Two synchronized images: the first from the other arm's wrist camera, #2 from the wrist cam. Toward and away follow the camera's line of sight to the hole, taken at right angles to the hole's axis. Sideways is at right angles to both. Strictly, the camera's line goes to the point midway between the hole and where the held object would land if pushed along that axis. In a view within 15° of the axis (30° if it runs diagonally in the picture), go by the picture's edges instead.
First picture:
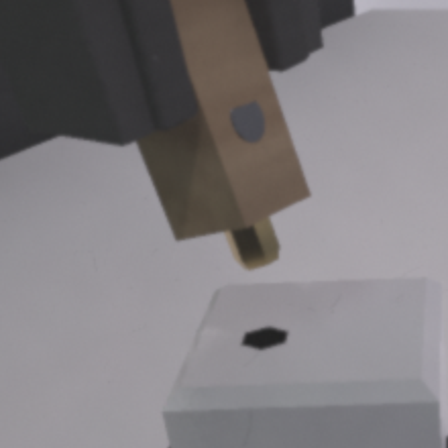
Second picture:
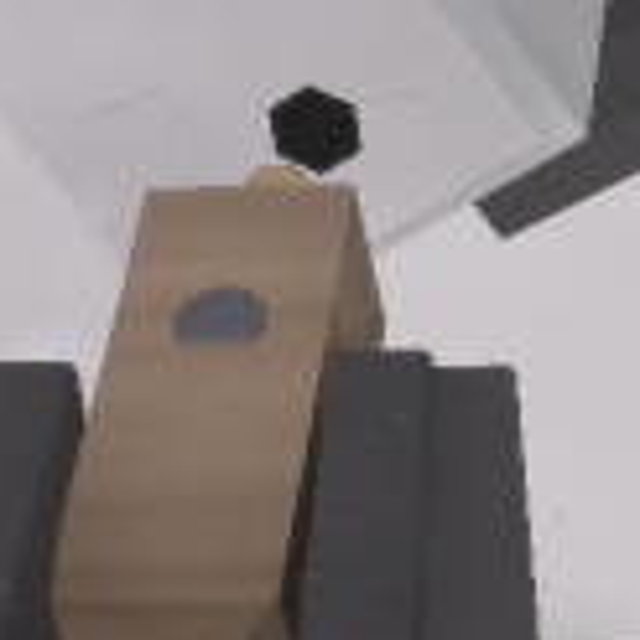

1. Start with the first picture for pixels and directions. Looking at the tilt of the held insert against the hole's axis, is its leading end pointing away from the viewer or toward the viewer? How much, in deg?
toward, 13°
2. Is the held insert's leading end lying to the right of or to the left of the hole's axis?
right
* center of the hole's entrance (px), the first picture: (265, 338)
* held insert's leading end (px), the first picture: (261, 264)
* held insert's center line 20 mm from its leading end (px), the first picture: (198, 95)
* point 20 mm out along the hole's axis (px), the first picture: (239, 183)
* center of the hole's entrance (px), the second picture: (315, 130)
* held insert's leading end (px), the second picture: (283, 188)
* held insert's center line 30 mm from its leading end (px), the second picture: (200, 592)
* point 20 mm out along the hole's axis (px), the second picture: (262, 285)
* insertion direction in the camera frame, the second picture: [0.06, -0.53, 0.85]
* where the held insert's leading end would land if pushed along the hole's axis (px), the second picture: (309, 114)
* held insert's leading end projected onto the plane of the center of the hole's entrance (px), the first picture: (273, 339)
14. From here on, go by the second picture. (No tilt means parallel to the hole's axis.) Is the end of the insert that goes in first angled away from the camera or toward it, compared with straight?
toward
